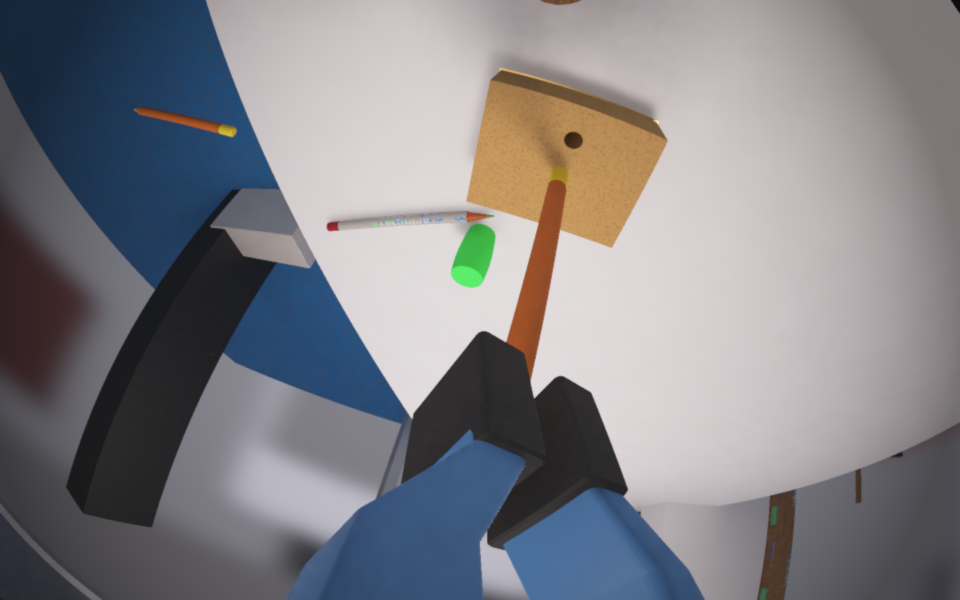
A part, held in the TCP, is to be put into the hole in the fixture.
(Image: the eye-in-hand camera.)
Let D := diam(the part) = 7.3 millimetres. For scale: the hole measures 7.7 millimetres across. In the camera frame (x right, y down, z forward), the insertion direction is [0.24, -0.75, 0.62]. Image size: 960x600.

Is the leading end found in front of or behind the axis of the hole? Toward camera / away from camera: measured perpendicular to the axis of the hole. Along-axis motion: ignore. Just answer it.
behind
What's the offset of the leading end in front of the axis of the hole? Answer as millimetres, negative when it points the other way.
-14.0
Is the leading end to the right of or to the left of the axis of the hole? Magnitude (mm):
left, 4.6 mm
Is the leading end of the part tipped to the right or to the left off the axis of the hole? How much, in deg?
right, 2°
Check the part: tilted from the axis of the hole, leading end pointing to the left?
no
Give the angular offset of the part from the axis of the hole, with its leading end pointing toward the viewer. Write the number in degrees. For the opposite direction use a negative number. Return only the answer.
-1
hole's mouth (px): [573, 140]
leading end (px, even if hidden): [559, 173]
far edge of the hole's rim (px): [572, 148]
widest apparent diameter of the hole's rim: 19 px
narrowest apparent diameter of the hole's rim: 17 px
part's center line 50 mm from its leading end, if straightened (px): [551, 244]
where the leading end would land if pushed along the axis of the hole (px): [560, 169]
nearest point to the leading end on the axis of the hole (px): [573, 143]
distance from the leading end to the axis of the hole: 14.8 mm
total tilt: 2°
